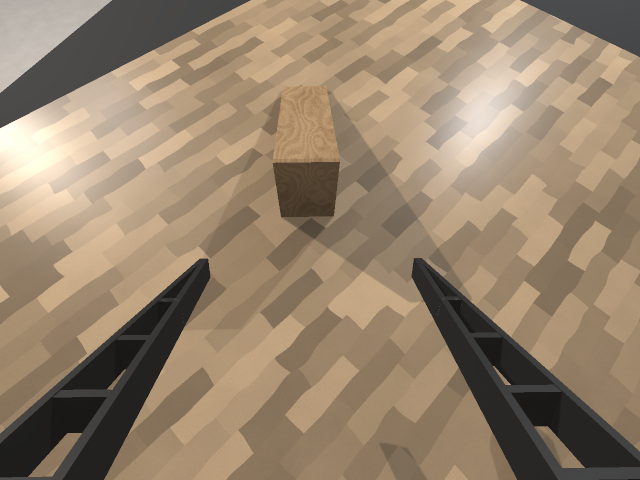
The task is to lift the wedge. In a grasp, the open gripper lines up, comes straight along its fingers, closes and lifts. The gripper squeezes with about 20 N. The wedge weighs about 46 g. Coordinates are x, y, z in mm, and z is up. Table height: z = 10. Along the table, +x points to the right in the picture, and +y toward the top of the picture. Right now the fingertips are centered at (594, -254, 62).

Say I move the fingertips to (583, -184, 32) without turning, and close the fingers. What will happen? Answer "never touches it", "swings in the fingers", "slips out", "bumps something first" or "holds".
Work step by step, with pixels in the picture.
Open fingertips: (223, 166) and (362, 166)
Their height above the table: 22 mm
Way in: clear.
The fingers overlap it by 26 mm from their tips.
Width at the pads: 30 mm
Once gripped, the pads press on it head-on.
Weight: about 46 g
Center of mass: (306, 147)
The pads can hold that.
Answer: holds
